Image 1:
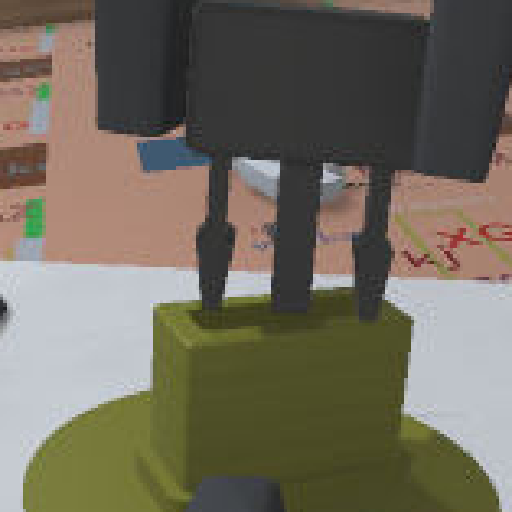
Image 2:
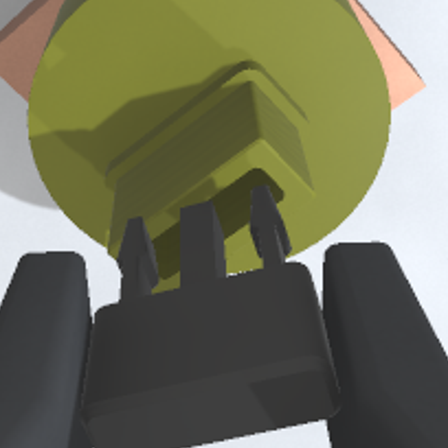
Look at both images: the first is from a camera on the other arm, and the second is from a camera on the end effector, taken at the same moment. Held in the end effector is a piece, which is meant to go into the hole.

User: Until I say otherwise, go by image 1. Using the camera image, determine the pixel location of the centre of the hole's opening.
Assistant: (285, 311)
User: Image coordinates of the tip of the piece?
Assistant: (289, 305)
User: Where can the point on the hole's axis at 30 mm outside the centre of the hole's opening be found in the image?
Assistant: (306, 71)
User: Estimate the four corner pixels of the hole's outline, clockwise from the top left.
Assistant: (183, 309), (357, 293), (383, 312), (204, 332)
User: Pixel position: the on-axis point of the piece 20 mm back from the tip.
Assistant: (303, 144)
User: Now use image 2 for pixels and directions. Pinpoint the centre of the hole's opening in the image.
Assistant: (208, 225)
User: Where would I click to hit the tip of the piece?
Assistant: (202, 219)
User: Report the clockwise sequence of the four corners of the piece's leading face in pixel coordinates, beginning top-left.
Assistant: (126, 219), (267, 183), (278, 218), (139, 252)
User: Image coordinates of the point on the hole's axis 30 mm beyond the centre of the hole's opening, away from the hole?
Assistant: (216, 379)
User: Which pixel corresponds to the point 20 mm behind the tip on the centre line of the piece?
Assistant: (205, 314)
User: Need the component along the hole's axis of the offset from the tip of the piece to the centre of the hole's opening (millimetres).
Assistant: 2
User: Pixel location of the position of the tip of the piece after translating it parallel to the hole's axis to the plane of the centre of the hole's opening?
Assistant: (201, 211)
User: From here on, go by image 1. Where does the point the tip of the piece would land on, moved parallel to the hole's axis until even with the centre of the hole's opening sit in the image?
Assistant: (288, 319)
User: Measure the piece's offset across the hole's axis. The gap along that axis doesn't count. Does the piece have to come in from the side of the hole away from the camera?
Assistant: No
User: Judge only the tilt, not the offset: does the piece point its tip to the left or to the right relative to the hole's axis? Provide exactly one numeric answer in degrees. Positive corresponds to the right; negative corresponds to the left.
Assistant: 0
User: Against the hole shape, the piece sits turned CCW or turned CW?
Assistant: CW
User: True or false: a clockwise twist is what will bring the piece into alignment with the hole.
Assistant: False
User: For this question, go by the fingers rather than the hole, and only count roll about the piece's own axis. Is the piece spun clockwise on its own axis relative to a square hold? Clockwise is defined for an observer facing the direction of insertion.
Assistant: No
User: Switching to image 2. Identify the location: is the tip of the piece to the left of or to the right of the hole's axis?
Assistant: Left
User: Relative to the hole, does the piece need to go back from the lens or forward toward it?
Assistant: Back from the lens, 3 mm.
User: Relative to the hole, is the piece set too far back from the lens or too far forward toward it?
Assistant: Too far forward toward the lens, 3 mm.
